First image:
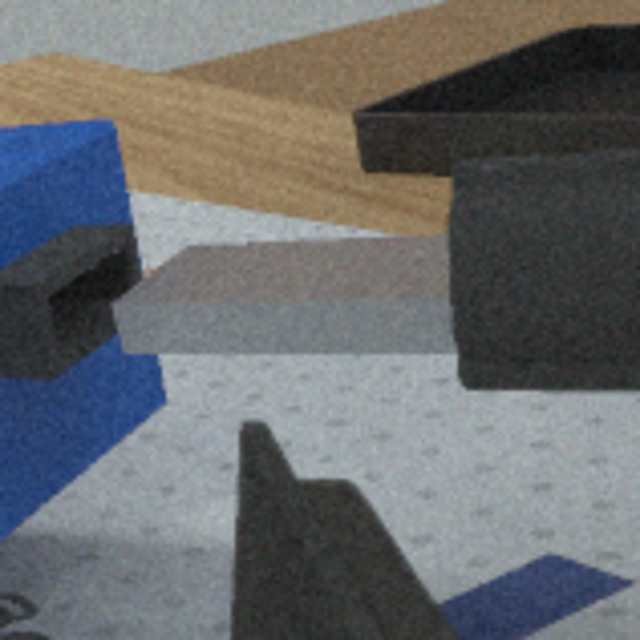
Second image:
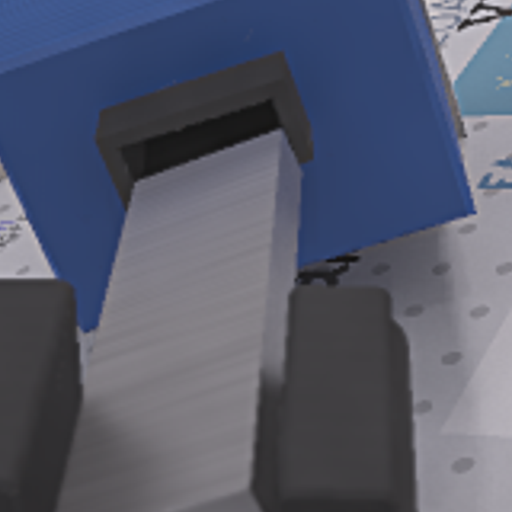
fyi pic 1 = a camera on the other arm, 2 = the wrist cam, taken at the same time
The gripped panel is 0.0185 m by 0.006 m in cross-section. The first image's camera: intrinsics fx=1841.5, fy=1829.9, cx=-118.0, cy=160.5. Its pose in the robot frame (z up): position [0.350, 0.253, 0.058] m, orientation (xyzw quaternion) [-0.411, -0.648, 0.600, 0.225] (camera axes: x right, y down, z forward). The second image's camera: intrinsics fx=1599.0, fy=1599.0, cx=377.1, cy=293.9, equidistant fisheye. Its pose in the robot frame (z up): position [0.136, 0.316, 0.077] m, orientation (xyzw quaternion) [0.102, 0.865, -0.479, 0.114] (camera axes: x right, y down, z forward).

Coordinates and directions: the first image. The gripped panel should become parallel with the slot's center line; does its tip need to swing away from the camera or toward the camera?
Toward
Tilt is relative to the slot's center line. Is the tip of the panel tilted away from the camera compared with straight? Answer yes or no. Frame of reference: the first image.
yes
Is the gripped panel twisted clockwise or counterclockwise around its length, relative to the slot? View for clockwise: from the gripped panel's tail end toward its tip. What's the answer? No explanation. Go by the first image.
Counterclockwise
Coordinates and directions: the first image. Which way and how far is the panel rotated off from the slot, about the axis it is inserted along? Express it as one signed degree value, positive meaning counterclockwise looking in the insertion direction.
+4°
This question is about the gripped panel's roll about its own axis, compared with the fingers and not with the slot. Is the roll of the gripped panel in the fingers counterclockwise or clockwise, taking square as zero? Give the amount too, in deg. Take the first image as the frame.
23 degrees counterclockwise
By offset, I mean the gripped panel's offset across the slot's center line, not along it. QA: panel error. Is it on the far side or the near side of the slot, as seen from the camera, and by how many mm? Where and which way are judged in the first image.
Far side, 1.8 mm
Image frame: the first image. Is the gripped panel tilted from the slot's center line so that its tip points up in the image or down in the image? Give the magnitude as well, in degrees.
0 degrees
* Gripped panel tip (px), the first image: [155, 297]
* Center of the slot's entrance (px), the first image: [95, 298]
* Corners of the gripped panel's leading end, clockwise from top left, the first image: [110, 304], [186, 245], [197, 291], [122, 353]
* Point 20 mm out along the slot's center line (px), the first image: [252, 295]
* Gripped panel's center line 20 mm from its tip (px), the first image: [313, 294]
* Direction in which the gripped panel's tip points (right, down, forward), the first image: [-0.77, 0.07, 0.64]
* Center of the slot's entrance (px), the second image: [204, 149]
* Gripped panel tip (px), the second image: [218, 176]
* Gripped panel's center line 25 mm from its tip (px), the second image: [200, 287]
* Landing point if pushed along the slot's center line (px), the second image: [219, 149]
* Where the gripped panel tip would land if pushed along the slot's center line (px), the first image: [102, 298]
